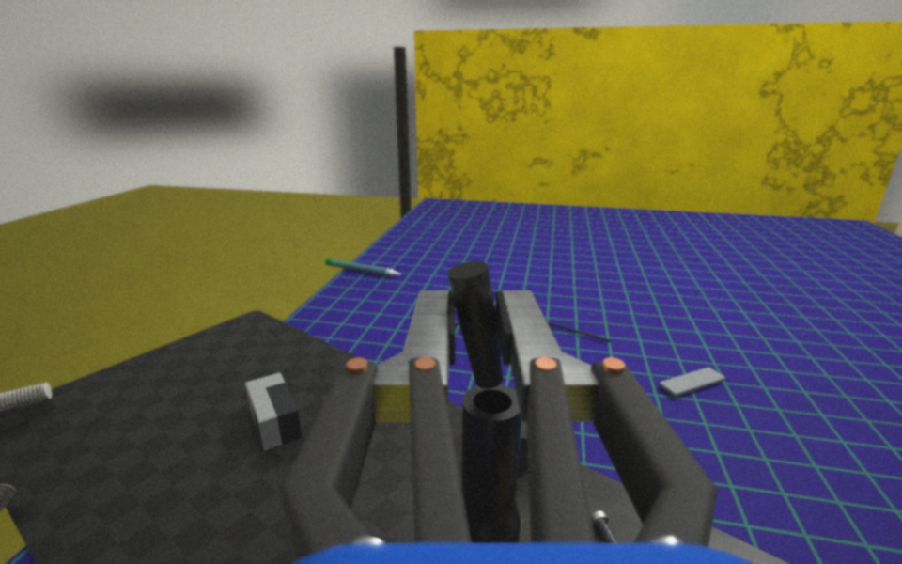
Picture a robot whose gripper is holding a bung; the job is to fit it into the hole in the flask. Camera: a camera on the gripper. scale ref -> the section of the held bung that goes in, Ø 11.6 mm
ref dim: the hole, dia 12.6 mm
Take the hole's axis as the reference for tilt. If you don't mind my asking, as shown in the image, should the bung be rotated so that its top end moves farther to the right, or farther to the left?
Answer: Its top end should move 11° farther to the right.
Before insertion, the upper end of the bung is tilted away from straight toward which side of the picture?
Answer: Left
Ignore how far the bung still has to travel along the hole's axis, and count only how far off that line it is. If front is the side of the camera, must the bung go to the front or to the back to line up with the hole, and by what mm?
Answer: To the front, 4.3 mm.
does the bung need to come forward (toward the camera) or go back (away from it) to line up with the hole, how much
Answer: forward, 4.3 mm
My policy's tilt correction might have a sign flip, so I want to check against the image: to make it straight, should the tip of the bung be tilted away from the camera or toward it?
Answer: The tip should be tilted toward the camera.
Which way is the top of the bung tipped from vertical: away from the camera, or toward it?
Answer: toward
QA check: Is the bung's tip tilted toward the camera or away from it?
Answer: The tip is tilted 2° away from the camera.
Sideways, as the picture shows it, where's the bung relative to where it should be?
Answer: Too far left
